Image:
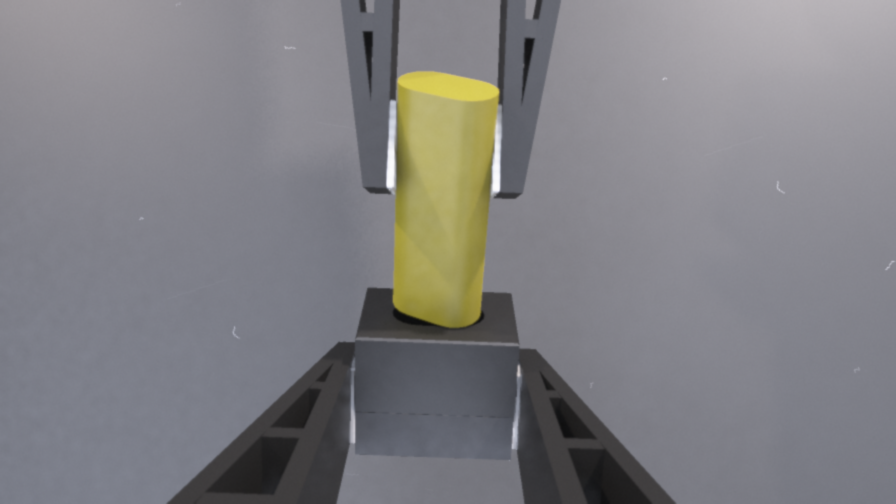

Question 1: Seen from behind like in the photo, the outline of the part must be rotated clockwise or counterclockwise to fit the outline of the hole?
counterclockwise
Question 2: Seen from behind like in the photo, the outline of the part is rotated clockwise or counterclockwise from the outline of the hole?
clockwise
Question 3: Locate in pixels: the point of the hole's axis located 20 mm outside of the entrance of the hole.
[442, 222]
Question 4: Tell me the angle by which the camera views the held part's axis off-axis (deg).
56°
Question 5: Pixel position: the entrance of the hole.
[438, 313]
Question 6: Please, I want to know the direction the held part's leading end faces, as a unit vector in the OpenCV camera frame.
[-0.05, 0.86, 0.51]
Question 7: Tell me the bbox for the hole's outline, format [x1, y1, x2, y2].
[392, 301, 484, 326]
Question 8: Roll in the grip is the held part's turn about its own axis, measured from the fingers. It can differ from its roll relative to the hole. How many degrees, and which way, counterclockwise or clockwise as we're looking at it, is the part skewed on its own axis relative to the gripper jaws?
26 degrees clockwise
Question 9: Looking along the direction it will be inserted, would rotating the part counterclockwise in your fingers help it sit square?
Yes
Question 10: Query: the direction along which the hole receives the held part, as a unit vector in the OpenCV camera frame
[-0.04, 0.93, 0.37]
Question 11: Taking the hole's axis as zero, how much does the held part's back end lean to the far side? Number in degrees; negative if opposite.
-9
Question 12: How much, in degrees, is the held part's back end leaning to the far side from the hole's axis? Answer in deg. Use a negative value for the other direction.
-9
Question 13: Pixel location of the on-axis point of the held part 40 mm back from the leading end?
[445, 123]
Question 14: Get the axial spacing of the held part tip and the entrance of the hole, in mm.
1.8 mm
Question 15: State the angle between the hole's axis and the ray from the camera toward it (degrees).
64°
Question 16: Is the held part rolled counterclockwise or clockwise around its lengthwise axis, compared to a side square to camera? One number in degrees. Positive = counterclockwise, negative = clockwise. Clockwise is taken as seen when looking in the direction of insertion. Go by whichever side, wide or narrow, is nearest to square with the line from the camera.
-25
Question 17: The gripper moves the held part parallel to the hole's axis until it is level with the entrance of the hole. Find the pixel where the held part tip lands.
[436, 313]
